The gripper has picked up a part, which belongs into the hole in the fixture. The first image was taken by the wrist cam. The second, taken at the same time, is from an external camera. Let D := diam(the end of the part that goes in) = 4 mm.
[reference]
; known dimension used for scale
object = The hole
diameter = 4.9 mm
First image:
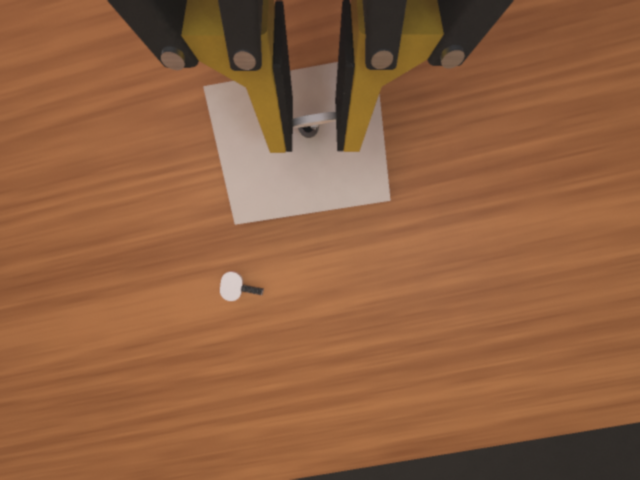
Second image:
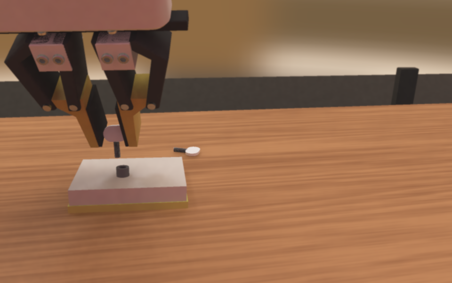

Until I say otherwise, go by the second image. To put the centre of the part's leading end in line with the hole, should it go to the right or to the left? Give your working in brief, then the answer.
Tip at (117, 157), hole at (122, 167)
Gap along the axis ≈ 6.7 mm
Pushed straight in, it lands at (118, 166)
Its miss has a component of 4.4 px to the left
Scale that way ≈ 1.57 px/mm
Offset = 4.4 / 1.57 = 2.8 mm
Answer: right
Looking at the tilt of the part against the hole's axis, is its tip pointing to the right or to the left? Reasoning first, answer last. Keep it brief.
Tip at (117, 157)
20 mm back along its center line: (115, 127)
If it were straight, that would be at (116, 127)
The difference has a component of 1.0 px to the left
At about 1.61 px/mm, that's 1.0 / 1.61 = 0.6 mm
Its rear end leans asin(0.6 / 20) = 2° that way, so its tip points to the right
Answer: right
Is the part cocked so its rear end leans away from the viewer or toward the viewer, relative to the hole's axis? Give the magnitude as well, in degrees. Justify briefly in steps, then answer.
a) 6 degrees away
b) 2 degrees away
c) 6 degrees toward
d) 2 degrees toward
If it were straight, the part would be seen about 72° from end-on
It's seen about 74° from end-on
Its rear end leans 74 - 72 = 2° away from the viewer, so its tip points toward the viewer
Answer: b
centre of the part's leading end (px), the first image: (314, 124)
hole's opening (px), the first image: (308, 126)
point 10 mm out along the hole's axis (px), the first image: (306, 123)
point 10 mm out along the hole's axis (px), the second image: (121, 152)
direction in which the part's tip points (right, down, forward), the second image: [0.02, 0.97, 0.26]
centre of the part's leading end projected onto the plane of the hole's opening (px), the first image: (315, 125)
